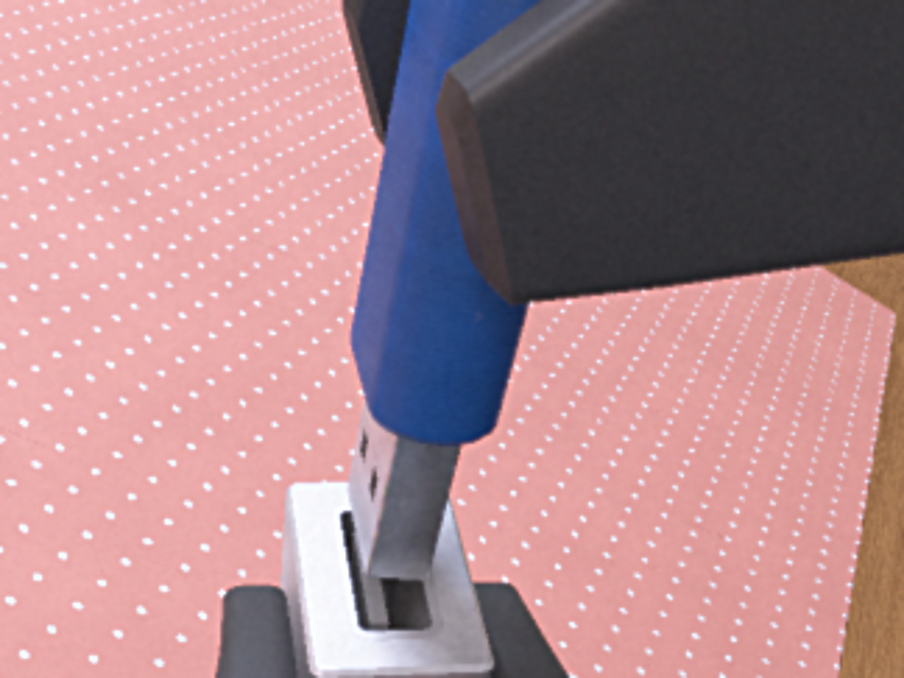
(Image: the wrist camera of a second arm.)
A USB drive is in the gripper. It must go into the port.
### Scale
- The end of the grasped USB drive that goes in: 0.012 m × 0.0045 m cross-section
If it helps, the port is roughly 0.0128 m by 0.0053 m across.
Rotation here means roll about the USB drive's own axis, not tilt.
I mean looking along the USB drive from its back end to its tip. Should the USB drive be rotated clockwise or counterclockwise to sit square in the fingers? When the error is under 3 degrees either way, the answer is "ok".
counterclockwise
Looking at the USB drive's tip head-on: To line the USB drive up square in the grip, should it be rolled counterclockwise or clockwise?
clockwise
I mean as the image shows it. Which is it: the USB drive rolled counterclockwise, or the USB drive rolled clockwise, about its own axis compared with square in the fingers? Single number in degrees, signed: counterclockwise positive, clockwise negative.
-7
